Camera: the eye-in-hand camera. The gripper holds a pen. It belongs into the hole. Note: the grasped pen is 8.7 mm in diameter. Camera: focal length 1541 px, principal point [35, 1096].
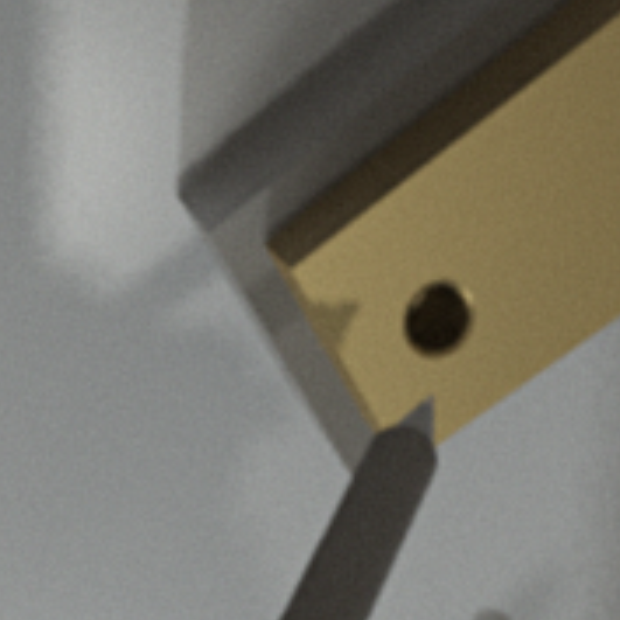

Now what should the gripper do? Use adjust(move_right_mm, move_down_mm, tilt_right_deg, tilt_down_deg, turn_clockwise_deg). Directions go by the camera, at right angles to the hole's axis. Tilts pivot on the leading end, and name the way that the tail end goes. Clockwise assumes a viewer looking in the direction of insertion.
adjust(13.7, -0.5, 22, -17, 0)
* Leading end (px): [431, 397]
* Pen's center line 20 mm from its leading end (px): [391, 479]
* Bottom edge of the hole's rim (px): [434, 353]
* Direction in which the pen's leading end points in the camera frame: [0.38, -0.74, 0.56]
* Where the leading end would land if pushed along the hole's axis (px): [351, 323]
